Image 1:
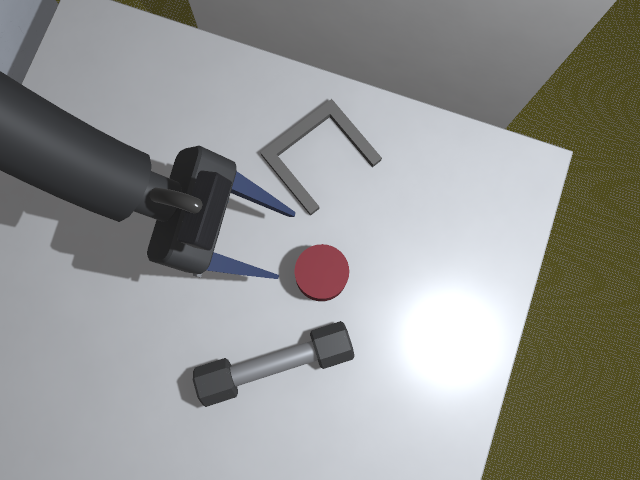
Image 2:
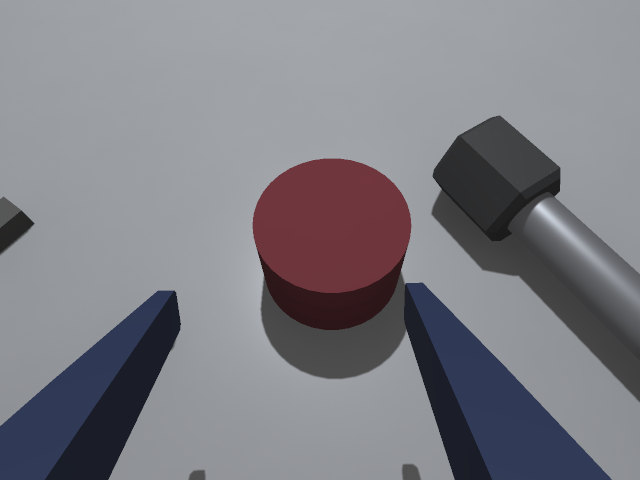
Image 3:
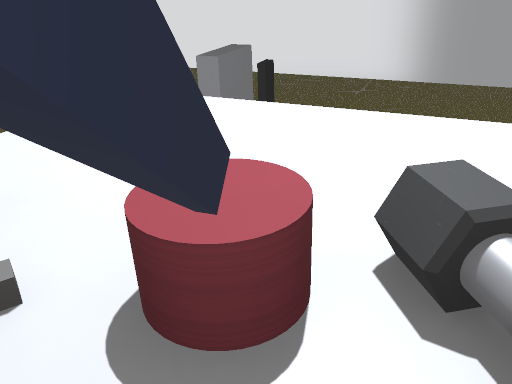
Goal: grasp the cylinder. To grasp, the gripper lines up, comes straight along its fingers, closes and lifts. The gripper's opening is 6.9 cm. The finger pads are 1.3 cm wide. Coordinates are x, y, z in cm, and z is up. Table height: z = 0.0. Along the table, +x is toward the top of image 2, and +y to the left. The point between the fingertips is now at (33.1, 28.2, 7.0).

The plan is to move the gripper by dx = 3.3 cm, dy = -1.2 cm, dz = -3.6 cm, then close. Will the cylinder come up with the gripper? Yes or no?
Yes

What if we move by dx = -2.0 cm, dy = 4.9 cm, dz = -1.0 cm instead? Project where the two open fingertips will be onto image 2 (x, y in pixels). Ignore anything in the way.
(17, 384) and (243, 378)

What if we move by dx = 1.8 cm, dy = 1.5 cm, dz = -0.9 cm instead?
(148, 269) and (351, 263)

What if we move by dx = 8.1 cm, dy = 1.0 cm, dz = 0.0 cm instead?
(183, 114) and (360, 109)

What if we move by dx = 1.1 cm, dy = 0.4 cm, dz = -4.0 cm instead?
(200, 320) and (378, 314)
